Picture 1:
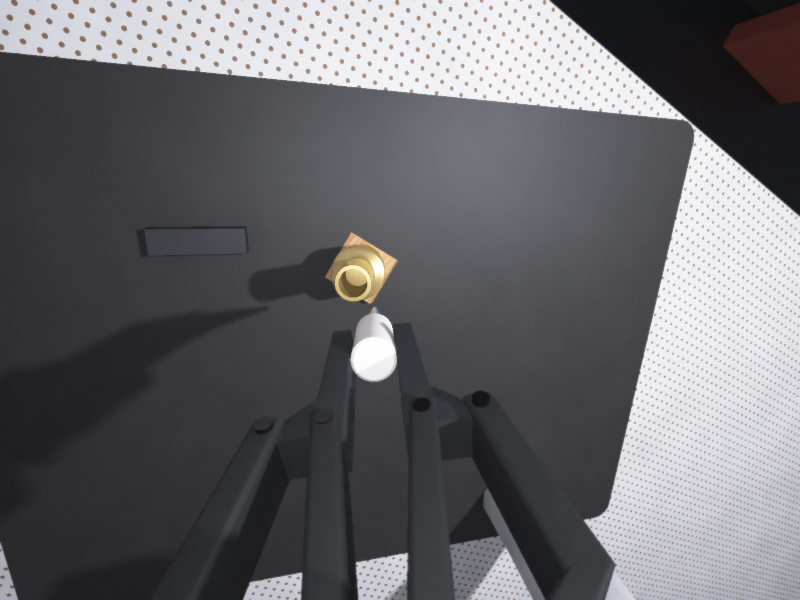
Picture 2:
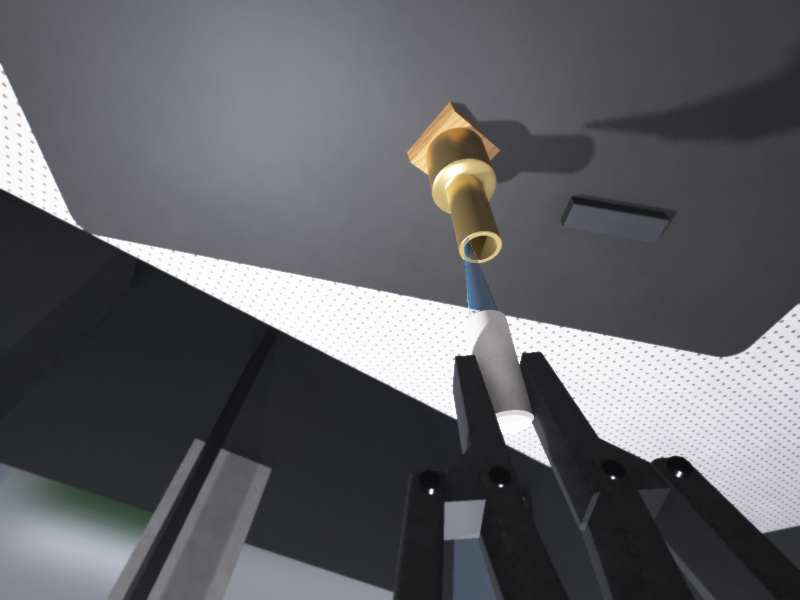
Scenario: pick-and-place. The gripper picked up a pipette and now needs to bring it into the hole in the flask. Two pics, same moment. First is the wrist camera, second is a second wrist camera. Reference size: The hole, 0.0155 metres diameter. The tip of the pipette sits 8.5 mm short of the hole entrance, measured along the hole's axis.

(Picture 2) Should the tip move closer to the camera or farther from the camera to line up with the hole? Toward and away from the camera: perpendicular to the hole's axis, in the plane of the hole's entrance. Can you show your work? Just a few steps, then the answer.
Tip at (466, 238), hole at (480, 248)
Gap along the axis ≈ 8.5 mm
Pushed straight in, it lands at (462, 225)
Its miss has a component of 26.4 px closer to the camera
Scale that way ≈ 1.63 px/mm
Offset = 26.4 / 1.63 = 16.2 mm
Answer: farther
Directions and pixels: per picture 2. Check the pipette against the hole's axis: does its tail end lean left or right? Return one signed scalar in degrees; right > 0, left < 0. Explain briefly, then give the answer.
Tip at (466, 238)
50 mm back along its center line: (488, 333)
If it were straight, that would be at (489, 333)
The difference has a component of 1.5 px left
At about 2.95 px/mm, that's 1.5 / 2.95 = 0.5 mm
Its tail end leans asin(0.5 / 50) = 1° that way, so its tip points right
Answer: -1
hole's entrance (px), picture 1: (353, 283)
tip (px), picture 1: (374, 309)
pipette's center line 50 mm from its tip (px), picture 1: (374, 333)
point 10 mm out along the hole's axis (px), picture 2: (484, 263)
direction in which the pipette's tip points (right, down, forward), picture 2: [-0.04, -0.76, 0.65]
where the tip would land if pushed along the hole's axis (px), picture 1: (375, 305)
